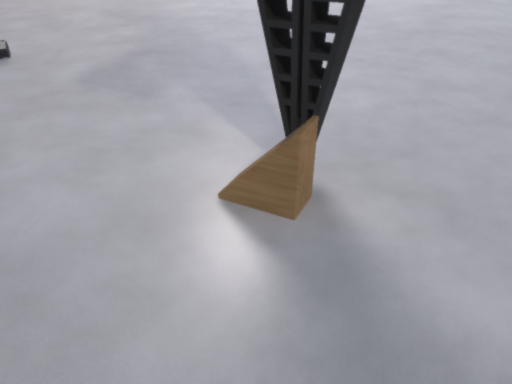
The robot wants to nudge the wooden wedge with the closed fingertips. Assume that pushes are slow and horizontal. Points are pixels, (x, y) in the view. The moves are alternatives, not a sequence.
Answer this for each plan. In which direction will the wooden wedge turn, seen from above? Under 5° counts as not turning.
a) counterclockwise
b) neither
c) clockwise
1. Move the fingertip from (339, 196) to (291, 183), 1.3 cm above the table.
b
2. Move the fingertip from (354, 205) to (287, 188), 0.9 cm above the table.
b
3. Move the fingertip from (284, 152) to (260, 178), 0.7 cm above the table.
a
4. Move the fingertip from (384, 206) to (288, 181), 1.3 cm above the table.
b
